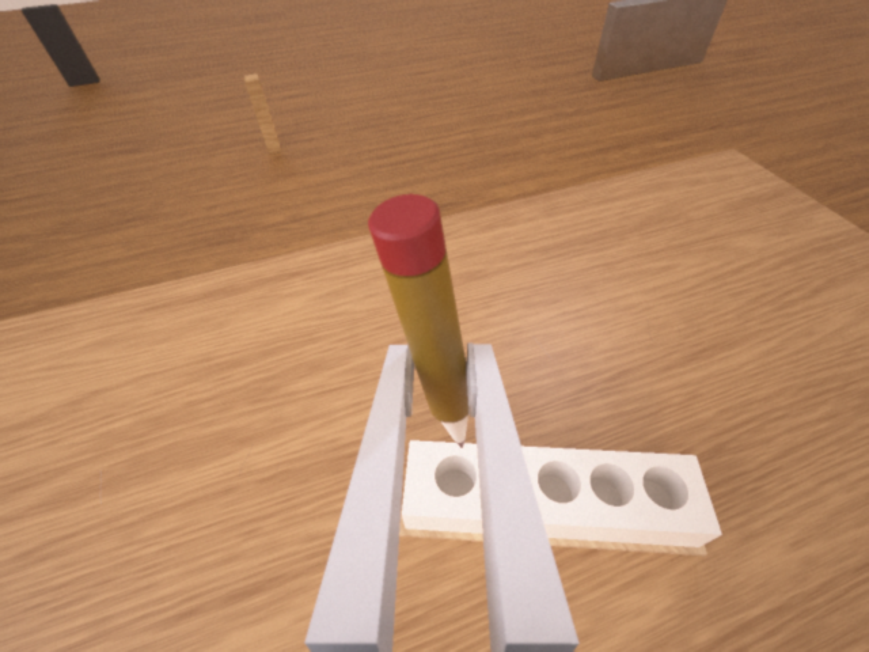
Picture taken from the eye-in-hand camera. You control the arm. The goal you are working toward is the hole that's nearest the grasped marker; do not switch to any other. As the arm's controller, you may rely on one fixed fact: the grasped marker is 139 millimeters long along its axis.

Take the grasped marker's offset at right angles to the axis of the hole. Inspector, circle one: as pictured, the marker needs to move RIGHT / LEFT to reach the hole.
Left
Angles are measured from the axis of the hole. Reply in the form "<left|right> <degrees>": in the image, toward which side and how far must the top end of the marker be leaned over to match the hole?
right 8
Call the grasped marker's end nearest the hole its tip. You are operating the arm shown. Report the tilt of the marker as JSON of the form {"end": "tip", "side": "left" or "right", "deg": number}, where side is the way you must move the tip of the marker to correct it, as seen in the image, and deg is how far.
{"end": "tip", "side": "left", "deg": 8}
